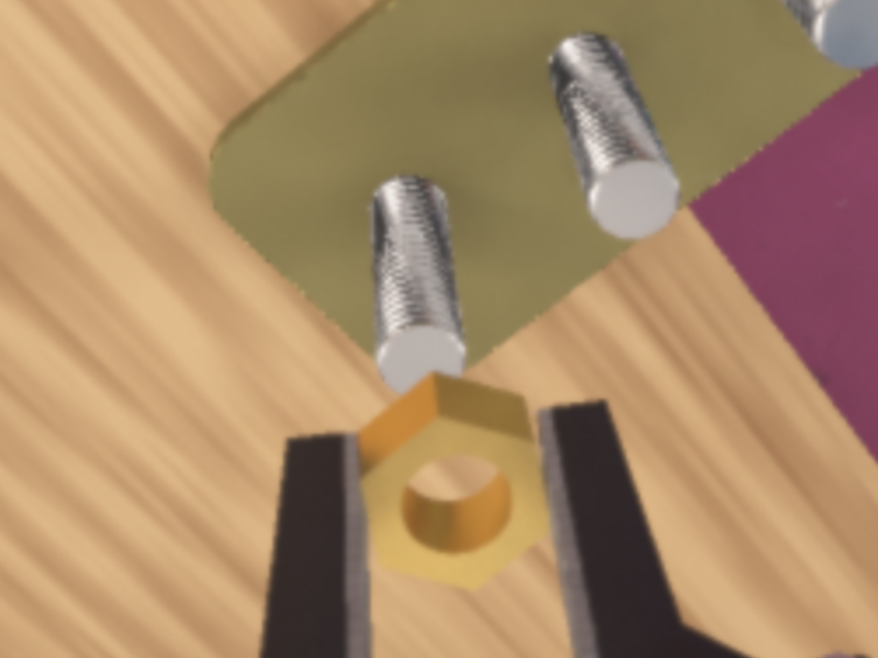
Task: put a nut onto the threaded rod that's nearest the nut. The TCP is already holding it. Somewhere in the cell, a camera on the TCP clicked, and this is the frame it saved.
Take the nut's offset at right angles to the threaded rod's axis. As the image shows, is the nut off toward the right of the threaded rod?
Yes
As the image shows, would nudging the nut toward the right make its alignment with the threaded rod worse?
Yes
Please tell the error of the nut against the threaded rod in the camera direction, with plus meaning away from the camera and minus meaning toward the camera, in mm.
-5 mm
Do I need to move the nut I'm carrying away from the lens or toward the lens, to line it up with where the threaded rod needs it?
I need to move it away from the lens.
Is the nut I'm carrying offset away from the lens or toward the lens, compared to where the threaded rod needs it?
It's offset toward the lens.
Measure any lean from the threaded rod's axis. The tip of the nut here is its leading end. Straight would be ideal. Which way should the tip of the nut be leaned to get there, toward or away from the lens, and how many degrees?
Toward the lens, 7°
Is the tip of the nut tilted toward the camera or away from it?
away
